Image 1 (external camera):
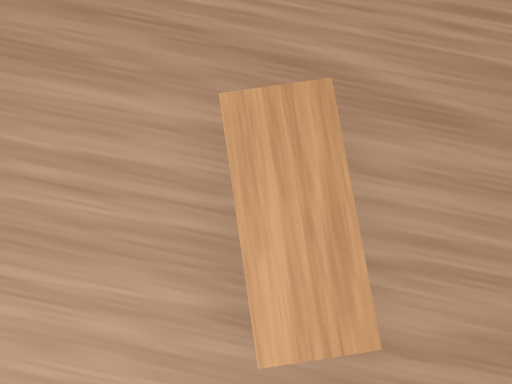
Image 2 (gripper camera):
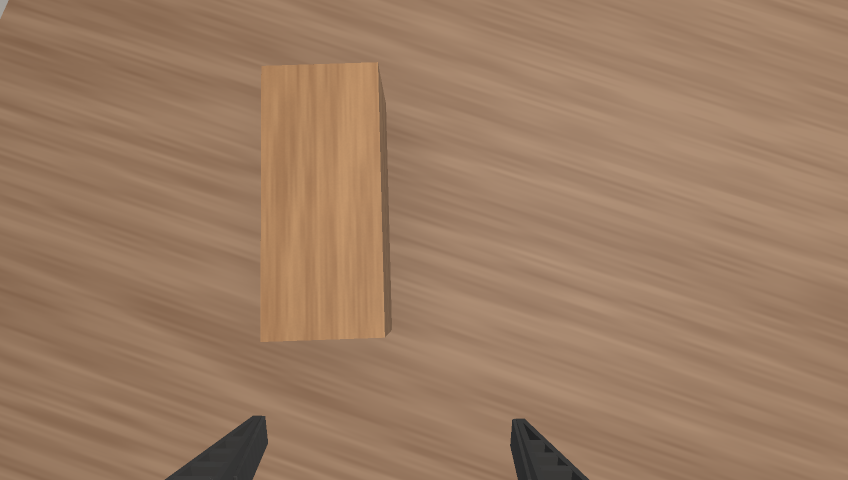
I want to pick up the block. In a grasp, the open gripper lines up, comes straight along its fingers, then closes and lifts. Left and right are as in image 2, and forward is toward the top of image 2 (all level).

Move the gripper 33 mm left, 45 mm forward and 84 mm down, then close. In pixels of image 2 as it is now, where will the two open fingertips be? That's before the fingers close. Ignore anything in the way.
(257, 289) and (412, 290)

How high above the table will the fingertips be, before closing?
25 mm

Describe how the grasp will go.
It's held firmly, and lifts cleanly.

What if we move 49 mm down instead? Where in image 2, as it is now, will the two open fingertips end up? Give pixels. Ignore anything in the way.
(304, 397) and (489, 399)

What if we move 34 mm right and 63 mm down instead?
(390, 390) and (563, 392)
